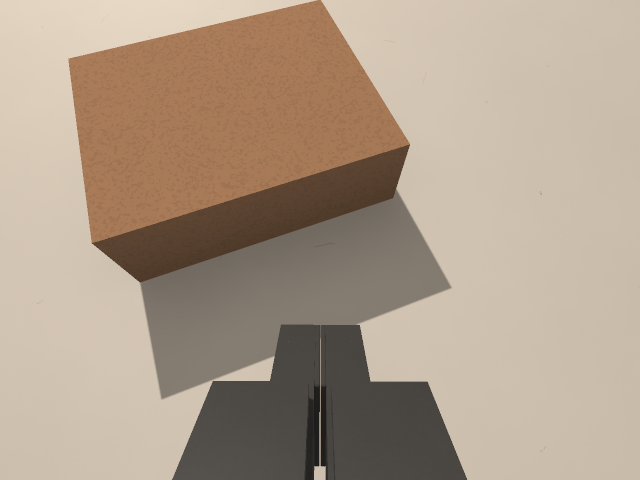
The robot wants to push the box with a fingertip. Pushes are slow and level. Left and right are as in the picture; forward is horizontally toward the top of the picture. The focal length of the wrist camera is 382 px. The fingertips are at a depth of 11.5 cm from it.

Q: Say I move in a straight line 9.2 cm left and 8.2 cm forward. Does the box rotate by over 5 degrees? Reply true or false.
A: true

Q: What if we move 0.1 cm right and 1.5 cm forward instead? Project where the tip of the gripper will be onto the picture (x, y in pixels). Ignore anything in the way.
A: (324, 312)

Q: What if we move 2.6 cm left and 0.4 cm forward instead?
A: (236, 346)
